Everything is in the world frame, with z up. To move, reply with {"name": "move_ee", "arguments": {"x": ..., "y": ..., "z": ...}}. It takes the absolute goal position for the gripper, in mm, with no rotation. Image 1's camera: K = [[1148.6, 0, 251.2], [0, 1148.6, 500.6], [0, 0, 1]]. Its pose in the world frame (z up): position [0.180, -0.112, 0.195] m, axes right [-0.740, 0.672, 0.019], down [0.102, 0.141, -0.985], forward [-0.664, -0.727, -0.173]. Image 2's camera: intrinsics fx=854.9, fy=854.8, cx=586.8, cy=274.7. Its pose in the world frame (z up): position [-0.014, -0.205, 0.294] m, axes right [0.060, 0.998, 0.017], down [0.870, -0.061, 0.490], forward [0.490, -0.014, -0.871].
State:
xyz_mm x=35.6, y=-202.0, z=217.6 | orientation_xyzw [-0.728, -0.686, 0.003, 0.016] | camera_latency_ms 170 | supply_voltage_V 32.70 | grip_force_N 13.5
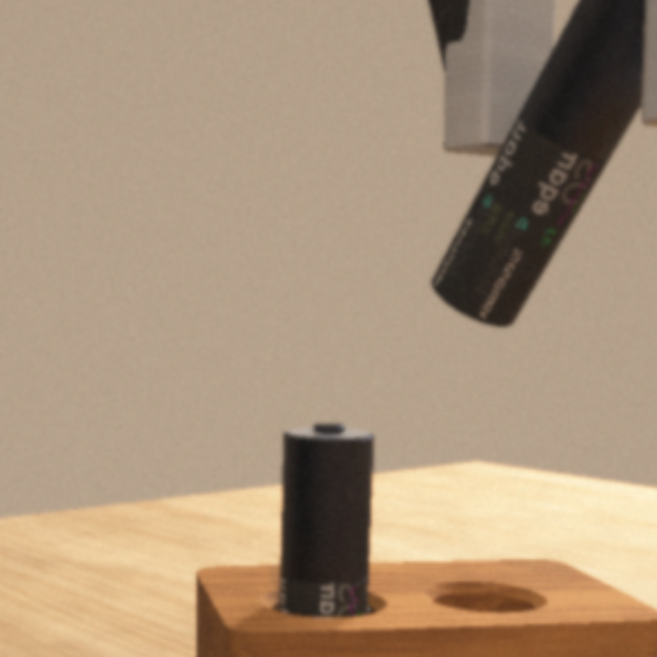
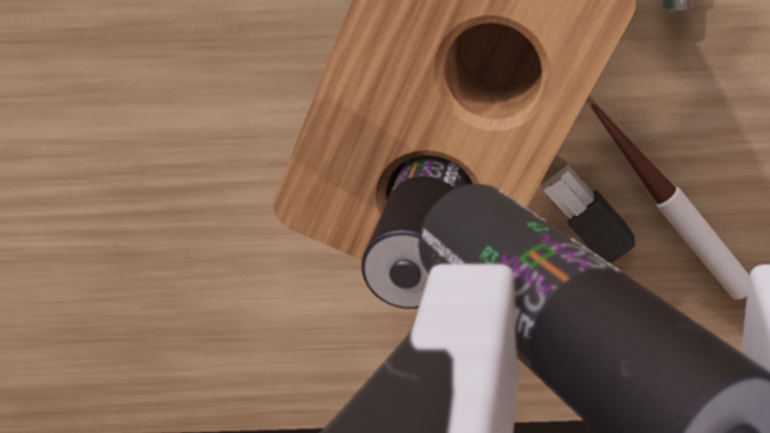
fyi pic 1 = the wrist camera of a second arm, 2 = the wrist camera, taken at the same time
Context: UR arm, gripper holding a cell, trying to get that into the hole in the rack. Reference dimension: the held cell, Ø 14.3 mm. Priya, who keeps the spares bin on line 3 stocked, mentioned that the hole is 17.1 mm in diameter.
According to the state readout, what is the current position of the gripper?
x=35.6, y=-202.0, z=217.6
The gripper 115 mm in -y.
{"name": "move_ee", "arguments": {"x": 35.6, "y": -317.0, "z": 217.6}}
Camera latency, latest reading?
170 ms
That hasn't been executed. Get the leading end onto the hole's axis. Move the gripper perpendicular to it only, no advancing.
{"name": "move_ee", "arguments": {"x": 28.4, "y": -201.9, "z": 217.6}}
